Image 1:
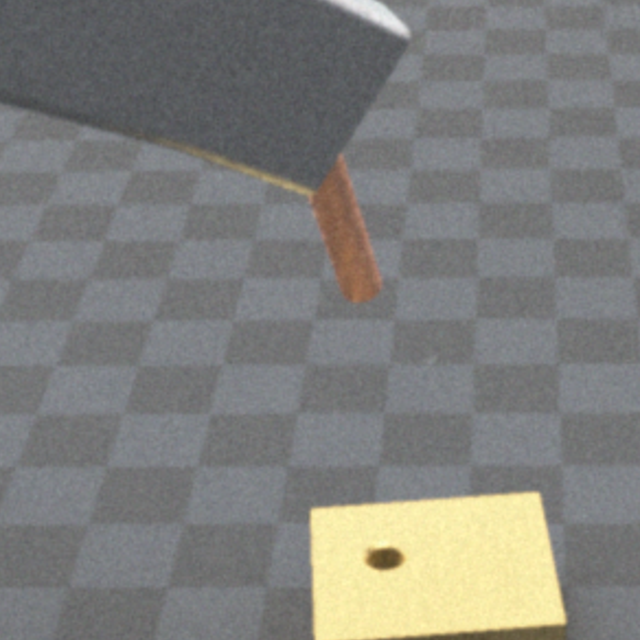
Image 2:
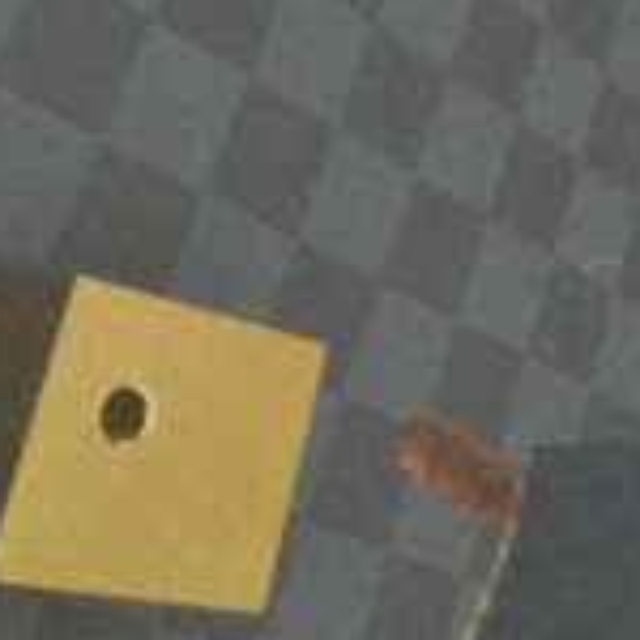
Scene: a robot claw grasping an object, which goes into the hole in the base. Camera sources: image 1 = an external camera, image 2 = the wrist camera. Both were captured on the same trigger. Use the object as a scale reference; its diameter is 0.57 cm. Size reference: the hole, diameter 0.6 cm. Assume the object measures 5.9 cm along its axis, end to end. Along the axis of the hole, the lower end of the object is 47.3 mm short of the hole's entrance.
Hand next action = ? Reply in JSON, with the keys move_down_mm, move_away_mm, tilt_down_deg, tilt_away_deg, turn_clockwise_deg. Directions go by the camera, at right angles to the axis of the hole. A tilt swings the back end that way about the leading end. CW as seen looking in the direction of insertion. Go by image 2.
{"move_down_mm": 0.7, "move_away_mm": 0.2, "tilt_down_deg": -16, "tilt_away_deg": 12, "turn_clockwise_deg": 0}
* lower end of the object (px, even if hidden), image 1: (362, 289)
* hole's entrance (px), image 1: (385, 556)
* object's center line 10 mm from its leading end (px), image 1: (345, 238)
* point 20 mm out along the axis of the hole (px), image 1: (377, 453)
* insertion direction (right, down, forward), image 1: [0.01, 0.72, 0.69]
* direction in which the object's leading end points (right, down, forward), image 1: [0.15, 0.47, 0.87]
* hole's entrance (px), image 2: (127, 414)
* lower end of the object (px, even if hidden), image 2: (417, 437)
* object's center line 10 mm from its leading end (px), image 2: (468, 473)
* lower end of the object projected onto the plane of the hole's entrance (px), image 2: (127, 408)
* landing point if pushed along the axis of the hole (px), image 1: (383, 553)
